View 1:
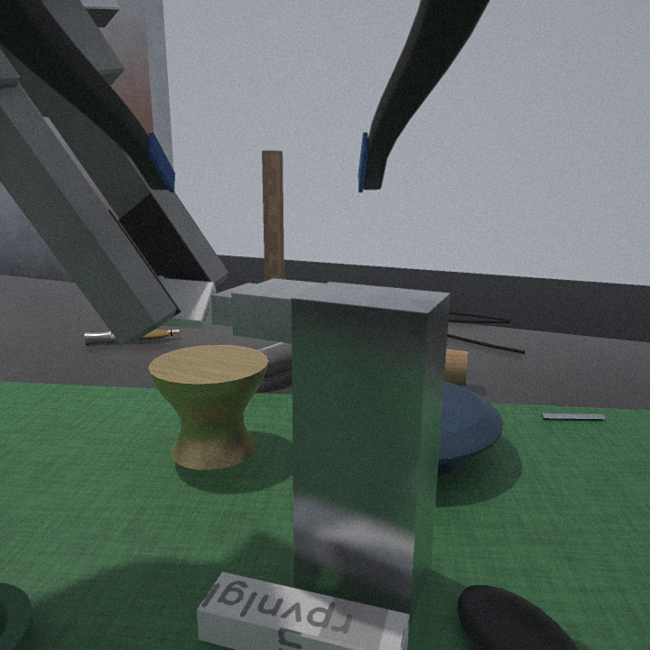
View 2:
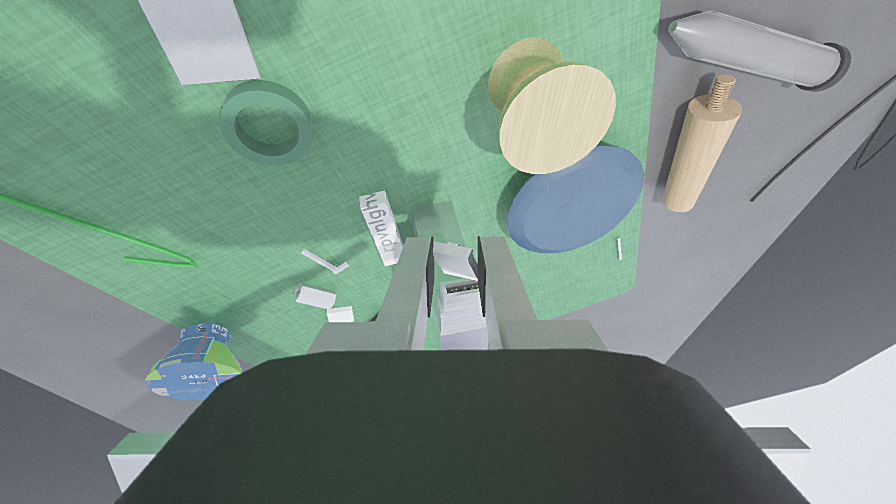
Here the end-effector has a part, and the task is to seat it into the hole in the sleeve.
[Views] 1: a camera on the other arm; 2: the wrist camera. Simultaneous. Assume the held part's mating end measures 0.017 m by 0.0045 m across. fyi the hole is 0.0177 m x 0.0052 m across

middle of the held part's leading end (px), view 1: (209, 305)
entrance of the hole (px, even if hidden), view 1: (231, 302)
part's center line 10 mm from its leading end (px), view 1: (180, 302)
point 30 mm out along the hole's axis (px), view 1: (159, 293)
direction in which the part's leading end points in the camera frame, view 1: [0.99, 0.08, -0.08]
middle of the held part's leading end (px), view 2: (462, 273)
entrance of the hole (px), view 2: (464, 286)
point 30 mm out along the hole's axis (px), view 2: (467, 243)
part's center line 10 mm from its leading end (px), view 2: (456, 261)
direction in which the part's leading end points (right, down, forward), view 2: [0.29, 0.52, 0.81]
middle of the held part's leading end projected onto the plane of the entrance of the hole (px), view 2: (462, 283)
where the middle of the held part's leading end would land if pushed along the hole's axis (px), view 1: (229, 307)

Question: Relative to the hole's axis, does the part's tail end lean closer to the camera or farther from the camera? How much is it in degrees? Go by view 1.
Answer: 18.7° closer

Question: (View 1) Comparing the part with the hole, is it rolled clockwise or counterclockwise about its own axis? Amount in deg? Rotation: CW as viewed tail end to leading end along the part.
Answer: 35.8° clockwise

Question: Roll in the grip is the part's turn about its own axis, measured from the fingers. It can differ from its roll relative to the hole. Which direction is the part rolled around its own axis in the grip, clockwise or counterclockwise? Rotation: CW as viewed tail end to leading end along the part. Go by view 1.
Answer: clockwise

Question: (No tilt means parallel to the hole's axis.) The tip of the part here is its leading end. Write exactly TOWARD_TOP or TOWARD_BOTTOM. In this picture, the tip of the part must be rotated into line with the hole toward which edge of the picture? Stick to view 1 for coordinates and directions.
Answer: TOWARD_BOTTOM

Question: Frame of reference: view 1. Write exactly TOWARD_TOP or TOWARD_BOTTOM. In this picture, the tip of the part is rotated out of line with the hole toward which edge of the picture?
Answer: TOWARD_TOP

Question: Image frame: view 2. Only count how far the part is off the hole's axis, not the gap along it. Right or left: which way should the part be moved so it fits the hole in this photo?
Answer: right
